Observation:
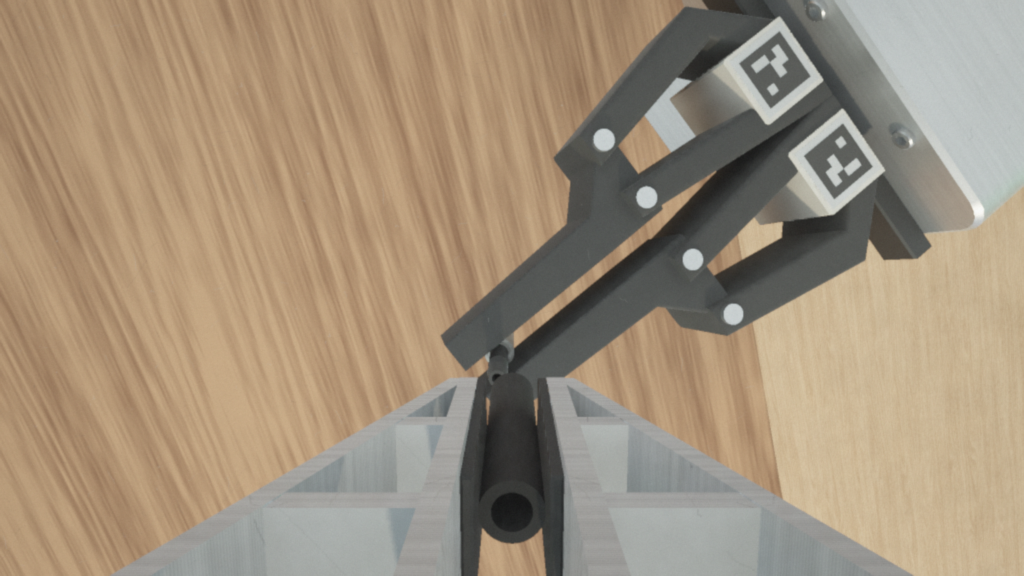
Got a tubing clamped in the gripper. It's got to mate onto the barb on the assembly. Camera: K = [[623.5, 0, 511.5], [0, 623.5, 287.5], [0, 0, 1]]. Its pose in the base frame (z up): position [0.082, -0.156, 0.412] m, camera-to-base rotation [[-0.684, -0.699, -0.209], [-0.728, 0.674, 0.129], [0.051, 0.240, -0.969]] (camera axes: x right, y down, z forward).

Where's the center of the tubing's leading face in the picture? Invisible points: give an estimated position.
(511, 392)

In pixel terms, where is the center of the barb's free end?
(497, 378)

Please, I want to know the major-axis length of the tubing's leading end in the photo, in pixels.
42

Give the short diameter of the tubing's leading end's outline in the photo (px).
41

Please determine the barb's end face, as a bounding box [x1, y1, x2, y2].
[488, 370, 505, 386]

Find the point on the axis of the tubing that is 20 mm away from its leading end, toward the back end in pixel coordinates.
(511, 436)

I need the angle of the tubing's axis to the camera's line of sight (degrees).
18.2

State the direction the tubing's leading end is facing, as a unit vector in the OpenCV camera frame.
[0.00, -0.15, 0.99]

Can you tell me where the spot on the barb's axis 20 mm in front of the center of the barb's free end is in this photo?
(494, 414)

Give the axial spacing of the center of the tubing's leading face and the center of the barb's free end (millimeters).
12.9

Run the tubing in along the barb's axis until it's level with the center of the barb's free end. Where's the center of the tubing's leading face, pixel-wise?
(511, 371)

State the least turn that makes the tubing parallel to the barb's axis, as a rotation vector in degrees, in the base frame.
[0, 0, 0]

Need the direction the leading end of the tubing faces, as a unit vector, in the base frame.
[-0.10, 0.03, -0.99]

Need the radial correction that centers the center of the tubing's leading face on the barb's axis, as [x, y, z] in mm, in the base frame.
[1.0, 3.1, 0.0]

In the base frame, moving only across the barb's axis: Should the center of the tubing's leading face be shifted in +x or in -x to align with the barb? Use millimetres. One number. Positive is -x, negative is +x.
-1.0

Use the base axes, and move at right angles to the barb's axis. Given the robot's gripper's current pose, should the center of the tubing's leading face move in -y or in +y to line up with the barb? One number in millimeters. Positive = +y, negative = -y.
3.1

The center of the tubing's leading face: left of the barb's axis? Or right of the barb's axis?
Right

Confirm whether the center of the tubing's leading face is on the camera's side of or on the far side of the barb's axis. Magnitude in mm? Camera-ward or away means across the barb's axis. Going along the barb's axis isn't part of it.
1.5 mm to the camera's side

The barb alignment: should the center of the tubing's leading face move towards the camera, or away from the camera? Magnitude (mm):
1.5 mm away
